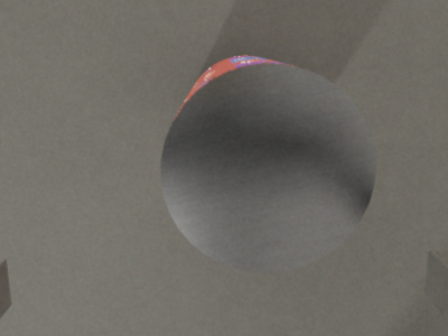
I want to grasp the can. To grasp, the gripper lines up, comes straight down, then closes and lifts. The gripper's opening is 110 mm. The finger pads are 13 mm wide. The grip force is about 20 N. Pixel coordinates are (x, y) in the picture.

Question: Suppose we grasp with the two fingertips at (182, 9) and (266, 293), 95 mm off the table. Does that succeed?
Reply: Yes
